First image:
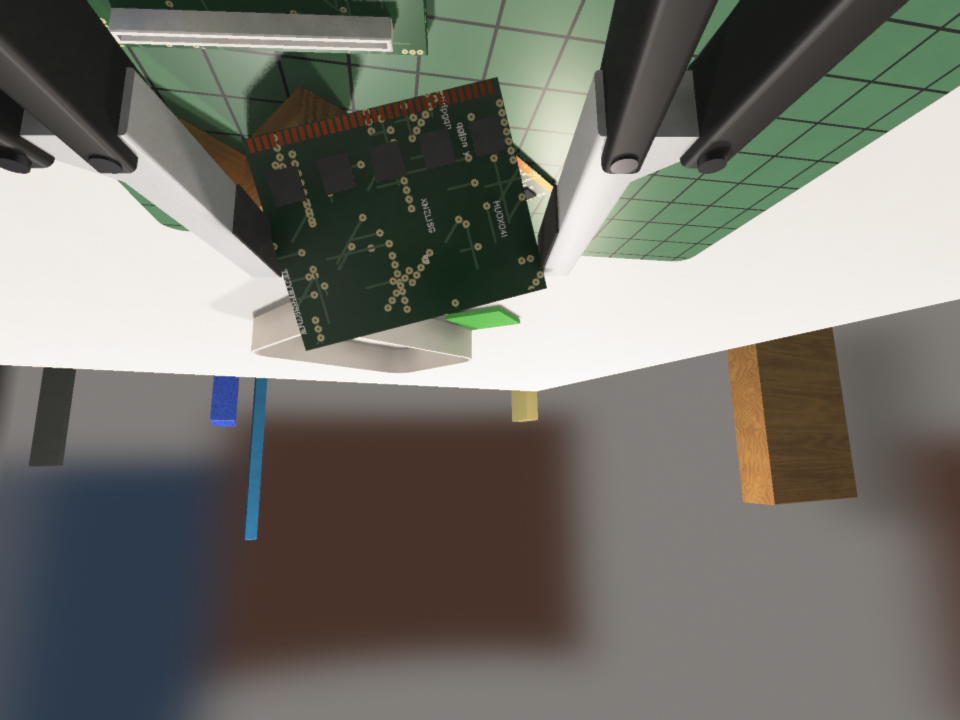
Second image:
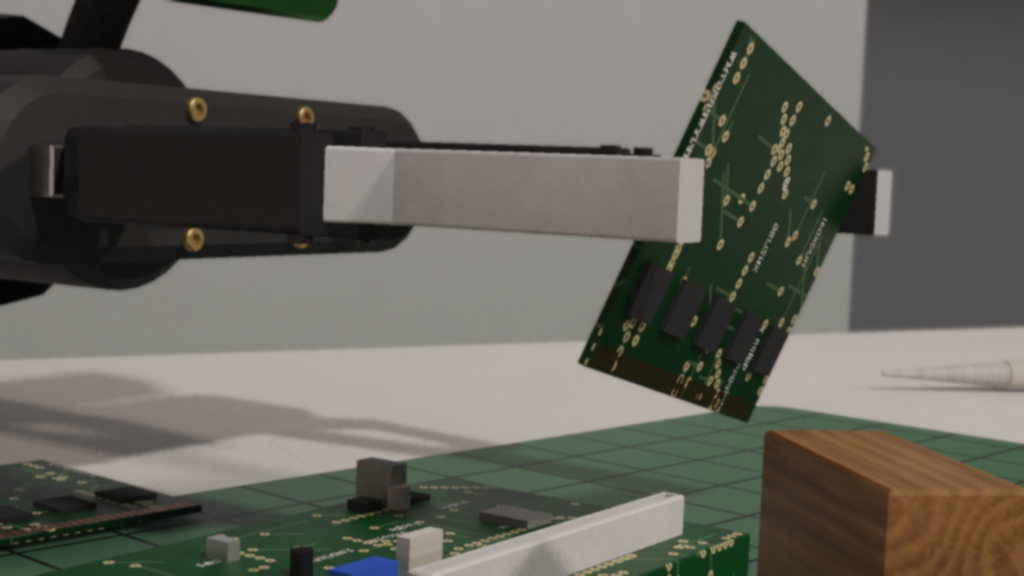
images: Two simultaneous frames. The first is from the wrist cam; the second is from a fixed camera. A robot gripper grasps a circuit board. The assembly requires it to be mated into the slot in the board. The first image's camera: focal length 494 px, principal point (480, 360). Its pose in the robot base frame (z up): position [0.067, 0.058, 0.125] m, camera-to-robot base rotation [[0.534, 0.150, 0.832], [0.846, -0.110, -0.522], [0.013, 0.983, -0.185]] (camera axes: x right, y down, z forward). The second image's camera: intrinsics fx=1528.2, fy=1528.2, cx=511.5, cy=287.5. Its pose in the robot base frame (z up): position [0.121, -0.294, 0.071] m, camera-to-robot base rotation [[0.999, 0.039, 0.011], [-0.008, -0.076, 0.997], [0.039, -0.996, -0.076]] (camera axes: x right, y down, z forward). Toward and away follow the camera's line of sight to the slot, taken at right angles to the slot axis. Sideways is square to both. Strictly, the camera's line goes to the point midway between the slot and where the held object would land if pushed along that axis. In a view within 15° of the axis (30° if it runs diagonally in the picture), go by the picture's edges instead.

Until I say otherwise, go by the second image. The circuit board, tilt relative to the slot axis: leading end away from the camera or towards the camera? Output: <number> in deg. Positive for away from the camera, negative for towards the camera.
-4
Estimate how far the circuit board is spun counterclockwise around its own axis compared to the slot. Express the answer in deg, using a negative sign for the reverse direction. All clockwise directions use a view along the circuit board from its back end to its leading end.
2
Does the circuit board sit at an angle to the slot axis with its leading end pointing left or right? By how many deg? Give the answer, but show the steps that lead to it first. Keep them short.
Leading end at (671, 396)
50 mm back along its center line: (793, 136)
If it were straight, that would be at (685, 109)
The difference has a component of 110.7 px right
At about 5.82 px/mm, that's 110.7 / 5.82 = 19.0 mm
Its back end leans asin(19.0 / 50) = 22° that way, so its leading end points left
Answer: left, 22 deg
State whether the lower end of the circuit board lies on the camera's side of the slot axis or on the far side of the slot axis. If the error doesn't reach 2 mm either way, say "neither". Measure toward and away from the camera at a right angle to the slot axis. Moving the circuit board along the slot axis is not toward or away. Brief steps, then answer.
The second image: leading end at (671, 396), slot at (562, 527)
The first image: leading end at (370, 108), slot at (254, 41)
Let g be the gap along the axis, d the offset away from the second image's camera, and s the offset to the right in the second image
s ≈ 17.2 mm
In the second image it looks 23.6 mm out along the axis: 0.97 g + 0.23 d - 0.01 s = 23.6
In the first image it looks 6.5 mm out along the axis: 0.76 g - 0.53 d + 0.37 s = 6.5
Solving: g = 18.3 mm, d = 26.0 mm
Answer: far side
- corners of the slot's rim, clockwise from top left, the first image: (120, 34), (382, 43), (383, 48), (124, 40)
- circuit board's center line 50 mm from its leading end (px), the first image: (419, 289)
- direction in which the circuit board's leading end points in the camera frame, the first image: [-0.25, -0.96, -0.13]
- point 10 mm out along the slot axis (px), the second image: (565, 466)
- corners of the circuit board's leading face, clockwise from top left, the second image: (580, 364), (737, 418), (744, 422), (589, 368)
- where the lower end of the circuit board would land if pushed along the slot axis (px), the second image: (666, 499)
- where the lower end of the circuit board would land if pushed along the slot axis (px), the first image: (372, 50)
